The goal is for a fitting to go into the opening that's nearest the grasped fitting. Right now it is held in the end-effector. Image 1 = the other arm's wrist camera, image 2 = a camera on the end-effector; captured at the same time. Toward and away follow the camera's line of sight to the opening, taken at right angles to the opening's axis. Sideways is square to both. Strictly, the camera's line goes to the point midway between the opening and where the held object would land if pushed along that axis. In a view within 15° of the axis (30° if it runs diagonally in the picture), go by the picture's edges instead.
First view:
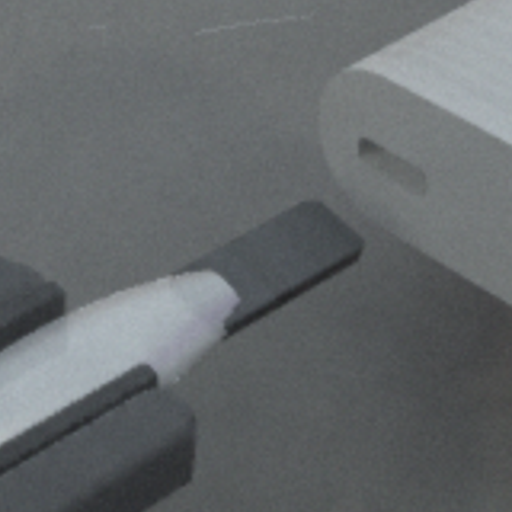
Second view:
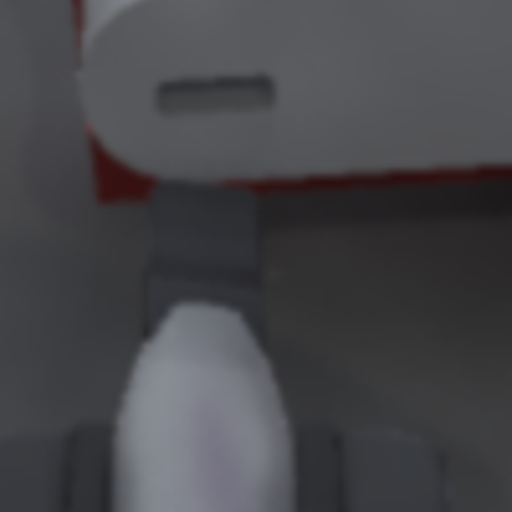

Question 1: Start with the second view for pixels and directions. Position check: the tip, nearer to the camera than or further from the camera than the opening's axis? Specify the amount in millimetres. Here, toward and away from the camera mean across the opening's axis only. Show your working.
The second view: tip at (204, 192), opening at (216, 96)
The first view: tip at (340, 225), opening at (392, 167)
Let g be the gap along the axis, d the offset away from the second view's camera, and s the offset to the right in the second view
s ≈ -1.3 mm
In the second view it looks 7.0 mm out along the axis: 0.54 g + 0.84 d + 0.01 s = 7.0
In the first view it looks 7.1 mm out along the axis: 0.8 g + 0.44 d - 0.41 s = 7.1
Solving: g = 5.6 mm, d = 4.8 mm
So: further, 4.8 mm
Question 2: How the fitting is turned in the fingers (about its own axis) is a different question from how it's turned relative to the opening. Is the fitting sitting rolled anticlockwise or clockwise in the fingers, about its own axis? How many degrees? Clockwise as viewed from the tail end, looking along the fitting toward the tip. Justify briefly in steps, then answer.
Across its tip, its midline runs from (160, 186) to (249, 197)
Square in the fingers, that would run from (159, 192) to (249, 192)
So it's rolled about 9° clockwise
So: clockwise, 9 degrees
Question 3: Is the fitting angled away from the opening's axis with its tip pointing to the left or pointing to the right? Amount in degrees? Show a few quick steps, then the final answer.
Tip at (204, 192)
30 mm back along its center line: (204, 497)
If it were straight, that would be at (222, 496)
The difference has a component of 17.7 px to the left
At about 17.05 px/mm, that's 17.7 / 17.05 = 1.0 mm
Its tail end leans asin(1.0 / 30) = 2° that way, so its tip points to the right
So: right, 2 degrees
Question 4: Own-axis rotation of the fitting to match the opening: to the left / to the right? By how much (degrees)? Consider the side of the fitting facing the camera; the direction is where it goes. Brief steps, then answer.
Across its tip, its midline runs from (160, 186) to (249, 197)
Matched to the opening, that would run from (159, 194) to (249, 190)
So it's rolled about 12° to the right
So: left, 12 degrees
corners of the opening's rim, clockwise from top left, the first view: (359, 134), (428, 173), (426, 200), (358, 161)
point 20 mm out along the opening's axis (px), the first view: (236, 260)
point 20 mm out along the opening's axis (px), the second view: (228, 265)
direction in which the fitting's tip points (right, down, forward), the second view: [0.00, -0.65, 0.76]
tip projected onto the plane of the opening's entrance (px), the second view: (202, 148)
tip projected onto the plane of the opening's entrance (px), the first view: (381, 200)
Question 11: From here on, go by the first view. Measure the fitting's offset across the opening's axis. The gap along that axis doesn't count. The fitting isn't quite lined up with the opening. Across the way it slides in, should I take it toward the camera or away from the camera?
toward
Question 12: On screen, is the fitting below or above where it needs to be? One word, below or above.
below
